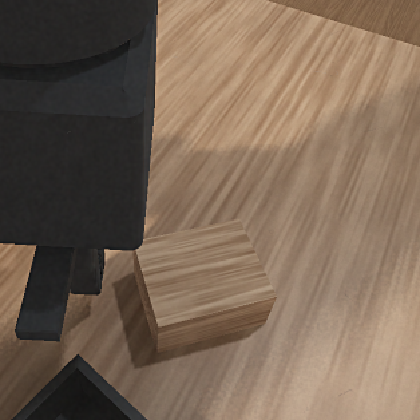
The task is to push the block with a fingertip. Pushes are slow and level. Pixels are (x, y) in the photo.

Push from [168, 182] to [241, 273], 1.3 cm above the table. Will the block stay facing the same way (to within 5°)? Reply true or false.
false

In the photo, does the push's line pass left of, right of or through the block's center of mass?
Right of it

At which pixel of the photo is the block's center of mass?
[199, 283]

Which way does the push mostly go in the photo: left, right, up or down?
down
